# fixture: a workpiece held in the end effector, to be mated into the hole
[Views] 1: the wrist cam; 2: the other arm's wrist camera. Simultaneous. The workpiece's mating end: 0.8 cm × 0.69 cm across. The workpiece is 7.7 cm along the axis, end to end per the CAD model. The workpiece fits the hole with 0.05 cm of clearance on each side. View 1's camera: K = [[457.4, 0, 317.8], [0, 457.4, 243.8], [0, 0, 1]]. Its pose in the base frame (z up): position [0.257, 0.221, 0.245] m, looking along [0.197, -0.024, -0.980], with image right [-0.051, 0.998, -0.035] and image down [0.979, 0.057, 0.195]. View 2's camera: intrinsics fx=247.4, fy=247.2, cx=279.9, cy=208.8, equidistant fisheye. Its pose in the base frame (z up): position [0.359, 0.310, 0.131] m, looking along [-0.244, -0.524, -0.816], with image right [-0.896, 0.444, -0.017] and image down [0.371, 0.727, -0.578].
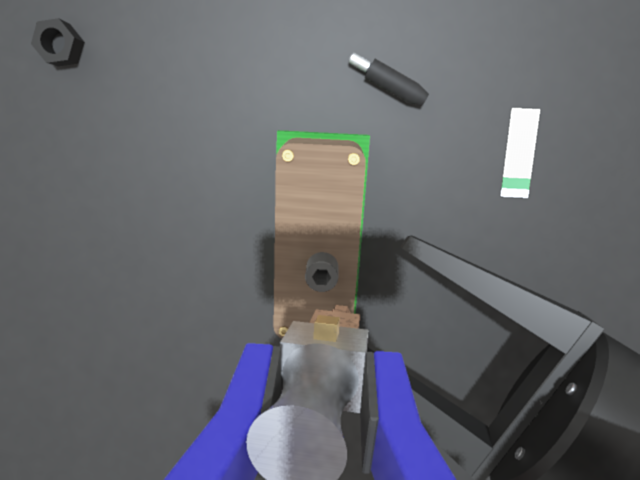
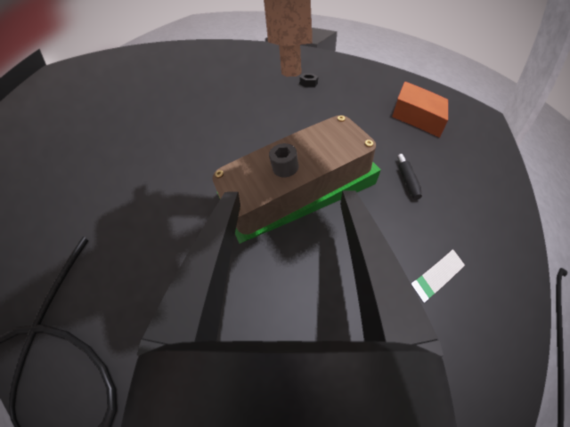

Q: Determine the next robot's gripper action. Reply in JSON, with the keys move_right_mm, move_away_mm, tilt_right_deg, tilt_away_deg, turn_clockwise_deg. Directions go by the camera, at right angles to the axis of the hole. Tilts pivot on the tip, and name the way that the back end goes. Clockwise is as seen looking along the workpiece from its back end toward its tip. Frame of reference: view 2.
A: {"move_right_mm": -10.3, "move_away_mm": 4.9, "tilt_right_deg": -5, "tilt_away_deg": -10, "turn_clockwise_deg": 0}
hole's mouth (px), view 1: (321, 277)
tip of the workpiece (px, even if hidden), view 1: (341, 314)
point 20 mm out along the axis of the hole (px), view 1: (319, 296)
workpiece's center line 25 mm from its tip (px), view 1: (331, 342)
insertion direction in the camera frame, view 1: [0.04, -0.34, 0.94]
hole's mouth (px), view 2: (282, 152)
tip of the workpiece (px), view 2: (291, 74)
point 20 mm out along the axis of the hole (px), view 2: (276, 124)
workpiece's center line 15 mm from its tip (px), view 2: (289, 38)
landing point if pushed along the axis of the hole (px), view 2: (302, 155)
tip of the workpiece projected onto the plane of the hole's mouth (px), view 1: (340, 262)
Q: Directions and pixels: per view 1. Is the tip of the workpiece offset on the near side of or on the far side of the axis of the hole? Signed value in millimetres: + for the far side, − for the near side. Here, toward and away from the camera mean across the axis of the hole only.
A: -7.6
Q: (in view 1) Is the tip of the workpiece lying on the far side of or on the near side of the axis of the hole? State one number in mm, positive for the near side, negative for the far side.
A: 7.6
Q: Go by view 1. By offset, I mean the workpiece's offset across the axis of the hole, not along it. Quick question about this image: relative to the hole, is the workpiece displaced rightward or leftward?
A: It's displaced rightward.
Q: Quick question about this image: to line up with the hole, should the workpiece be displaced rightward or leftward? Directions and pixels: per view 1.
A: It should be displaced leftward.
